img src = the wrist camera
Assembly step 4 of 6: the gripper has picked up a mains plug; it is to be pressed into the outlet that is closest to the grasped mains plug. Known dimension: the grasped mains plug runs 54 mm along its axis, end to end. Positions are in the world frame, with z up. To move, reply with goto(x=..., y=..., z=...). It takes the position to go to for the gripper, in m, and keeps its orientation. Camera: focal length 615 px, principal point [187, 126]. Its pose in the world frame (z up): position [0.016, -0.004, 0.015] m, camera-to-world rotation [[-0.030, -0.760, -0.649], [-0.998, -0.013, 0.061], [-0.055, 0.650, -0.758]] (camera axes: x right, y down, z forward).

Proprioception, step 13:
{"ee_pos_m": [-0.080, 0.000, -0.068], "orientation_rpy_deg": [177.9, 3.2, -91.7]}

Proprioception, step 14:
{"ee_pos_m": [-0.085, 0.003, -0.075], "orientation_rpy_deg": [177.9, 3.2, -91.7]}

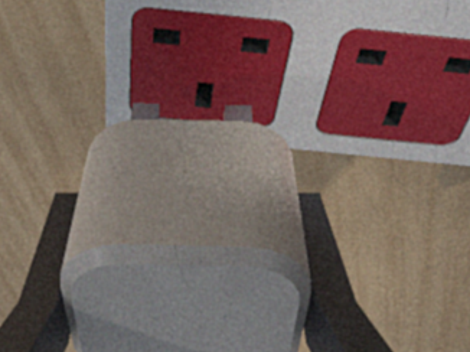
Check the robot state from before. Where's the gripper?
[-0.085, 0.003, -0.075]

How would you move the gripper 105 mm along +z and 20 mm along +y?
goto(x=-0.085, y=0.023, z=0.030)

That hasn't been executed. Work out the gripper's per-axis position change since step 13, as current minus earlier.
[-0.005, 0.003, -0.007]

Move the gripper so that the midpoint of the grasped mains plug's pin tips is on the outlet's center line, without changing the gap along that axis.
goto(x=-0.074, y=0.000, z=-0.075)
